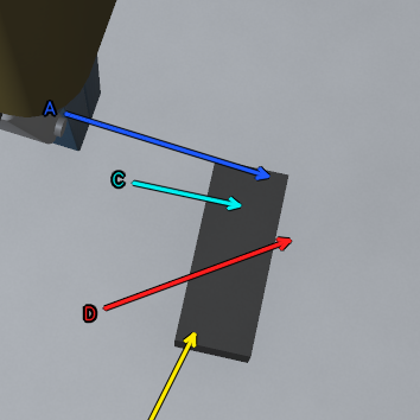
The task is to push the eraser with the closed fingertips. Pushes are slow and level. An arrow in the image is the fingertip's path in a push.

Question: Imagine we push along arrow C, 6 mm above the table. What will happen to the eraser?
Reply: It slides, and turns clockwise by about 30° (seen from above).
